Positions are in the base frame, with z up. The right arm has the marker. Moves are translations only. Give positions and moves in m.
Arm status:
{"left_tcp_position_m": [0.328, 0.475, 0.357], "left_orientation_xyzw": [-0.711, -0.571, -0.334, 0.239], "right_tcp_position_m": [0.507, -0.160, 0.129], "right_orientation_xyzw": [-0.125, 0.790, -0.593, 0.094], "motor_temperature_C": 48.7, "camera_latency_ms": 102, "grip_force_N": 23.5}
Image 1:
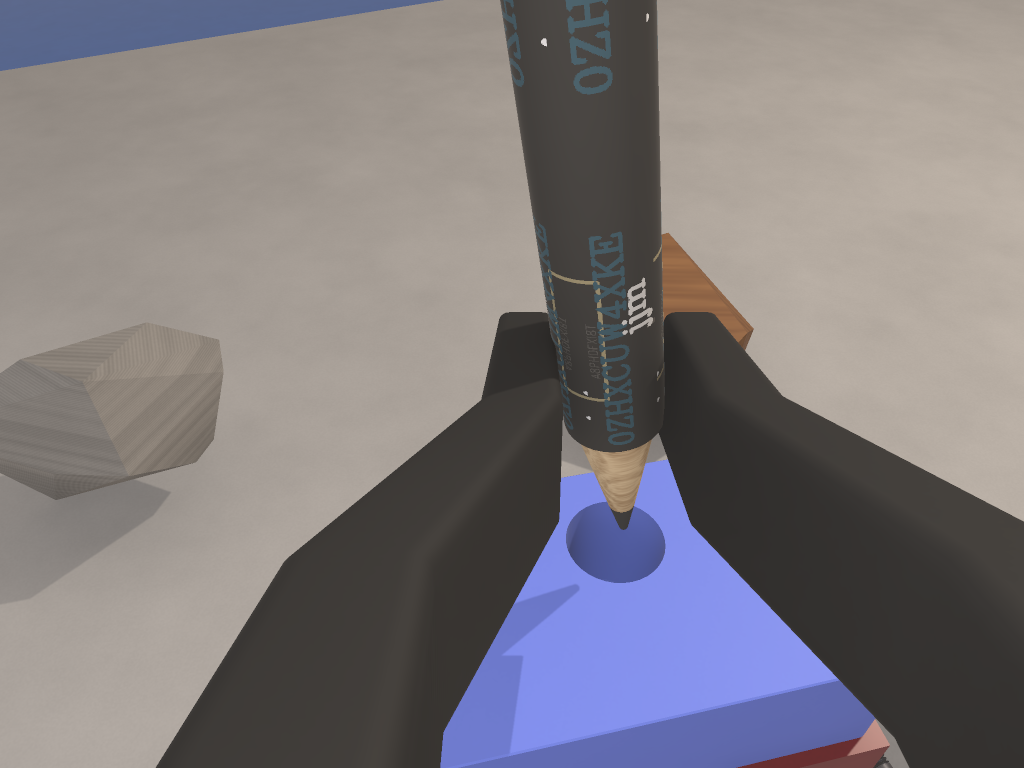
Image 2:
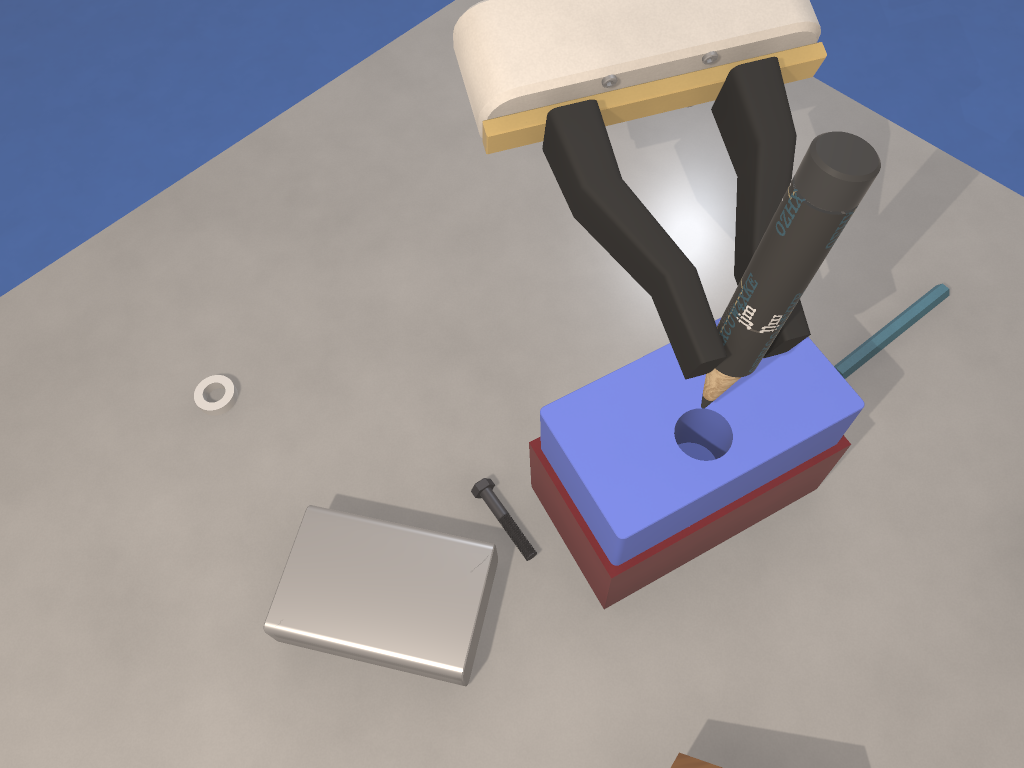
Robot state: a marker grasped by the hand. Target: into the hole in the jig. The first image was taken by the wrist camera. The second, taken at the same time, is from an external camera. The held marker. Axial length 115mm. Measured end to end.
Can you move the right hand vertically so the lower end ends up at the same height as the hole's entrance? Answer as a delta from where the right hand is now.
[0.000, 0.000, -0.012]
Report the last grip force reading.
23.5 N
